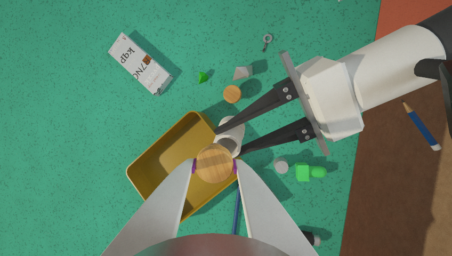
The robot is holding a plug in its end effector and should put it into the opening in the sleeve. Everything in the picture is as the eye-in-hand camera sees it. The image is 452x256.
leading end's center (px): [214, 152]
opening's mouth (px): [226, 147]
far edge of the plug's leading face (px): [212, 160]
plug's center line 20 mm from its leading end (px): [214, 160]
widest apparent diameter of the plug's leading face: 20 px
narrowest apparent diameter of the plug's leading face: 18 px
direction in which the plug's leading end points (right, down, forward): [-0.04, -0.29, 0.96]
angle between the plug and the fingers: 0 degrees
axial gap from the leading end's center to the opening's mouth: 14 mm
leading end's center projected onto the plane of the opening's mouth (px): [217, 145]
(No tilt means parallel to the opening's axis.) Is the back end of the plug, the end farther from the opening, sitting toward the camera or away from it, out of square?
Toward the camera
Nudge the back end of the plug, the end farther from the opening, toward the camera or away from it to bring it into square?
Away from it
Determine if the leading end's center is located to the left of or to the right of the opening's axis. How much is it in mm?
10 mm left
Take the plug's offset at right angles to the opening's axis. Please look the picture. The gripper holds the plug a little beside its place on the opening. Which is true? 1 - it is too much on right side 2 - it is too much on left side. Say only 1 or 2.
2
